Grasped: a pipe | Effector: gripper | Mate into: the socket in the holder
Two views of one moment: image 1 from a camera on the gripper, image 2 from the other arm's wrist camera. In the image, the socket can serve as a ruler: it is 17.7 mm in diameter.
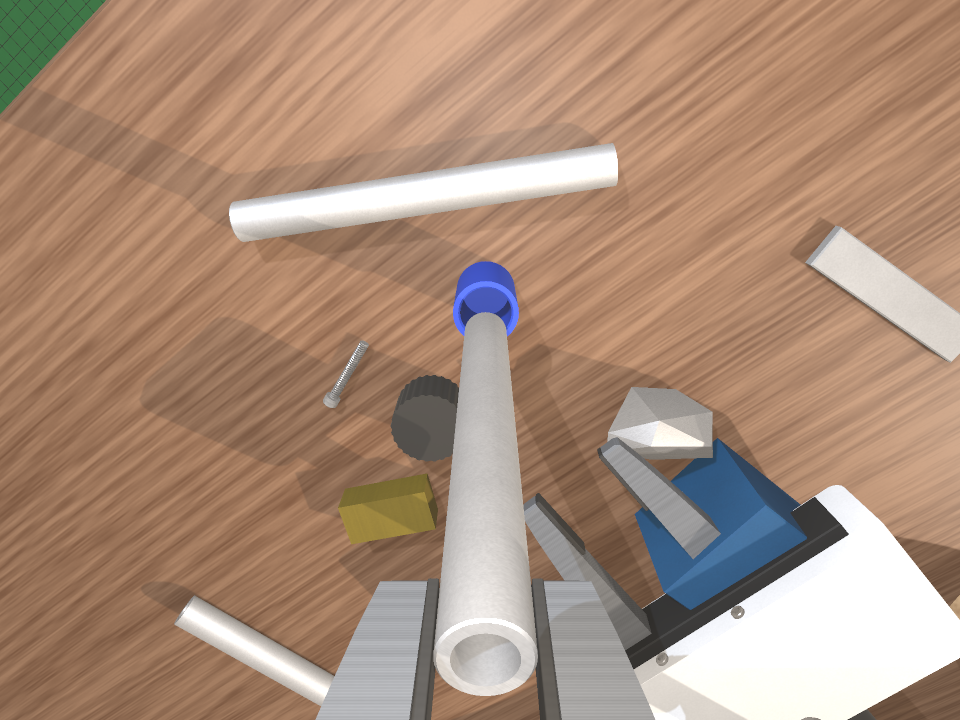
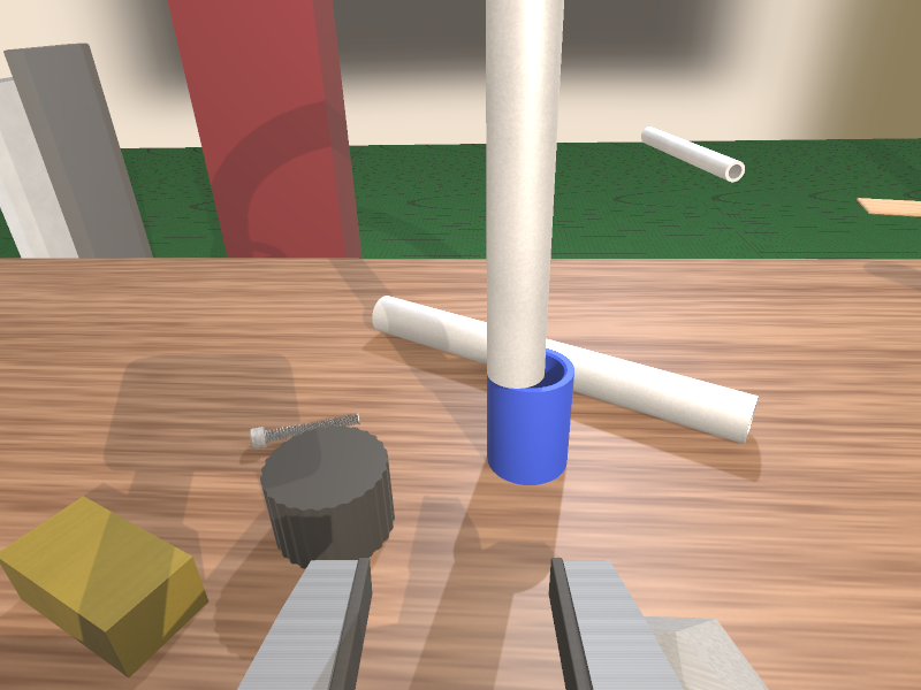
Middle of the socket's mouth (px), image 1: (485, 313)
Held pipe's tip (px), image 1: (485, 332)
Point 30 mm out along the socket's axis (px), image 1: (485, 343)
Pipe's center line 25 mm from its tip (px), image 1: (485, 359)
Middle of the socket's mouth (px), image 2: (530, 367)
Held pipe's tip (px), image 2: (515, 372)
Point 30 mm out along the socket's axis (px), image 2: (534, 259)
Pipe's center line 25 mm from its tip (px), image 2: (517, 281)
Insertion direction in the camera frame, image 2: [0.03, 0.87, 0.50]
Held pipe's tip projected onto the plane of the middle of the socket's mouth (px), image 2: (515, 377)
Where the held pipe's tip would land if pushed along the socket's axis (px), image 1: (485, 330)

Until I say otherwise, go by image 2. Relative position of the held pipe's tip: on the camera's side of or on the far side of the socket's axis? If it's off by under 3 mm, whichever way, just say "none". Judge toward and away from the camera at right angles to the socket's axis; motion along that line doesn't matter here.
Camera's side

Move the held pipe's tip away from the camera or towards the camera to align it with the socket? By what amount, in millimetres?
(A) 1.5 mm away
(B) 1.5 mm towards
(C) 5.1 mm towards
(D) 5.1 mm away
D
